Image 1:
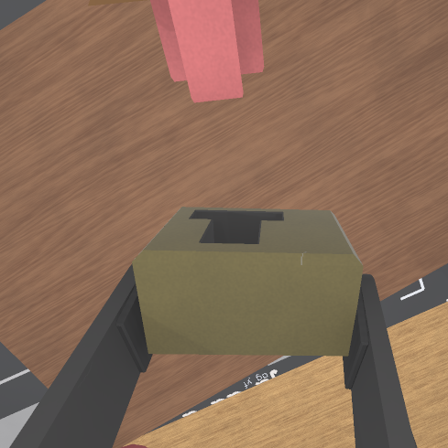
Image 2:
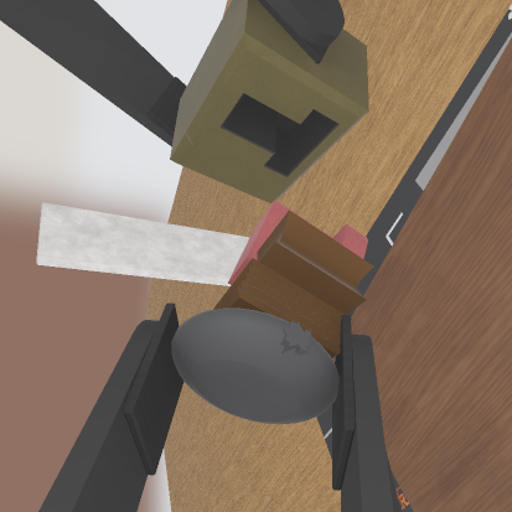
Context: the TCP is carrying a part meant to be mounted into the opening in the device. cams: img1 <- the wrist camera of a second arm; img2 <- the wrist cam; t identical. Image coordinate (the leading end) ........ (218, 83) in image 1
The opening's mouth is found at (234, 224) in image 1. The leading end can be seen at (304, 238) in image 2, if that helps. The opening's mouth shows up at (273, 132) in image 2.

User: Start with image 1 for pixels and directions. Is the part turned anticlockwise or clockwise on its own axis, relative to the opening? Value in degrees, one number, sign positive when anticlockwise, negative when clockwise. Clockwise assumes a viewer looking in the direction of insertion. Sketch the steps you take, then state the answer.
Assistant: Across its leading end, its midline runs from (172, 88) to (264, 78)
Matched to the opening, that would run from (172, 87) to (264, 80)
So it's rolled about 6° anticlockwise
Answer: 6
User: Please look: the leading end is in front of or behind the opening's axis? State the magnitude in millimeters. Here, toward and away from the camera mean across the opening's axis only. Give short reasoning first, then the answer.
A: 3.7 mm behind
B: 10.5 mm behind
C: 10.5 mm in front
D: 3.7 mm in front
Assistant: Image 1: leading end at (218, 83), opening at (234, 224)
Image 2: leading end at (304, 238), opening at (273, 132)
Let g be the gap along the axis, d the offset away from image 1's camera, and s the offset to the right in image 1
s ≈ -3.1 mm
In image 1 it looks 39.0 mm out along the axis: 0.95 g + 0.32 d + 0.01 s = 39.0
In image 2 it looks 10.9 mm across the axis (right is positive): 0.93 d - 0.36 s = 10.9
Solving: g = 37.5 mm, d = 10.5 mm
Answer: B
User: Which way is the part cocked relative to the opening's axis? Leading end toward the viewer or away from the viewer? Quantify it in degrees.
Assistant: away, 19 degrees
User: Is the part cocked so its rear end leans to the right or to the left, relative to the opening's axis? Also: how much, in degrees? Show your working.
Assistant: Leading end at (218, 83)
10 mm back along its center line: (210, 41)
If it were straight, that would be at (216, 40)
The difference has a component of 5.5 px to the left
At about 3.93 px/mm, that's 5.5 / 3.93 = 1.4 mm
Its rear end leans asin(1.4 / 10) = 8° that way, so its leading end points to the right
Answer: left, 8 degrees
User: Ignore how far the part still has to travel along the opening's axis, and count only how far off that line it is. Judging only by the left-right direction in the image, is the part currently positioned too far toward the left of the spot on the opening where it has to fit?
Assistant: Yes
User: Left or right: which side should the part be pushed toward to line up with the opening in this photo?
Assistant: right
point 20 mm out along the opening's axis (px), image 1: (232, 155)
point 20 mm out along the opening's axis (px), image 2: (270, 184)
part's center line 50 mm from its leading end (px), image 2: (249, 382)
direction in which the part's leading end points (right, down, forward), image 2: [0.27, -0.77, 0.59]
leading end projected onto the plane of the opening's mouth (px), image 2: (306, 138)
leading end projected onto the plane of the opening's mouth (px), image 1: (224, 214)
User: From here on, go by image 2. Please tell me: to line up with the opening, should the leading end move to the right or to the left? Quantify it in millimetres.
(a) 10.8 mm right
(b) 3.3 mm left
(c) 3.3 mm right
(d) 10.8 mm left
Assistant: d
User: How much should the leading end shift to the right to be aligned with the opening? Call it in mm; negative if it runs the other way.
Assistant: -10.8
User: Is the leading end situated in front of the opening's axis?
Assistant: no
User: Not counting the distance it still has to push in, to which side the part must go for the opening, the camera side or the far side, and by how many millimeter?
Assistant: To the camera side, 1.4 mm.
